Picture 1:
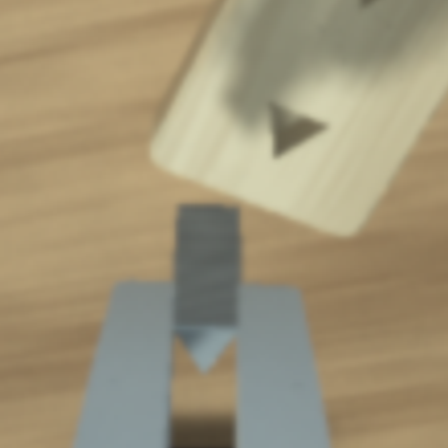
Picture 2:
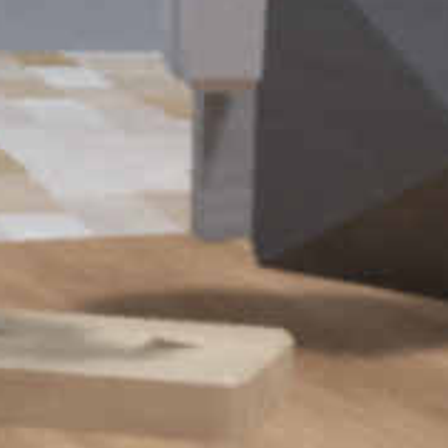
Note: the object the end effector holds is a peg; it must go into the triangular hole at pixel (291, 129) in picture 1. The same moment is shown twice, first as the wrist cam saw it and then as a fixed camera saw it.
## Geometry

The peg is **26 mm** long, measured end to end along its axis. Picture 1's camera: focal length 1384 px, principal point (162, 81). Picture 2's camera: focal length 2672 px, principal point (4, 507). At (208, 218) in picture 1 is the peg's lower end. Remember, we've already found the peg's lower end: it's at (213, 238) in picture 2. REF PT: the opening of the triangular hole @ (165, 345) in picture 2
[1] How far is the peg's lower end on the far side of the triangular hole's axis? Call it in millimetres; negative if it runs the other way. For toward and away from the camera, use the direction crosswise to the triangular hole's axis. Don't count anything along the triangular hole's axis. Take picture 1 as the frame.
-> 3.0
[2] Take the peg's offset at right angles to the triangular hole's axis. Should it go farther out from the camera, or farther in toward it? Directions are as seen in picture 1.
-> Farther in toward the camera, 3.0 mm.
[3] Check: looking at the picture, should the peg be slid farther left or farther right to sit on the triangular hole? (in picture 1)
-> Farther right
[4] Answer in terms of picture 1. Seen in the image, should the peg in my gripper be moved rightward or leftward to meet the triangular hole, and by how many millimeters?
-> Rightward, 12.2 mm
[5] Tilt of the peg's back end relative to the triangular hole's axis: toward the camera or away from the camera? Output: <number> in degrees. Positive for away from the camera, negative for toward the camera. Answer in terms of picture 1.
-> -1
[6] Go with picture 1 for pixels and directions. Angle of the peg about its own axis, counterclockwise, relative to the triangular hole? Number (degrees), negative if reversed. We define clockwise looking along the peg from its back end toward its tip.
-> 23
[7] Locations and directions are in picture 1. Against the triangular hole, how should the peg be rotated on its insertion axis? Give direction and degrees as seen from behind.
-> Clockwise 23°
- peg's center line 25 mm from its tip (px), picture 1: (205, 339)
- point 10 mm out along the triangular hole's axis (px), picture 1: (296, 168)
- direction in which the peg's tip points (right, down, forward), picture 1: [0.04, -0.49, 0.87]
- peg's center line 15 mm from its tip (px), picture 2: (216, 122)
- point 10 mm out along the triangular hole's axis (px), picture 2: (167, 271)
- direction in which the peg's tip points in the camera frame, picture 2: [0.00, 0.96, 0.28]
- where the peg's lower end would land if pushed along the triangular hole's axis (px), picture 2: (209, 362)
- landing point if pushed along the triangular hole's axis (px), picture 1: (207, 152)
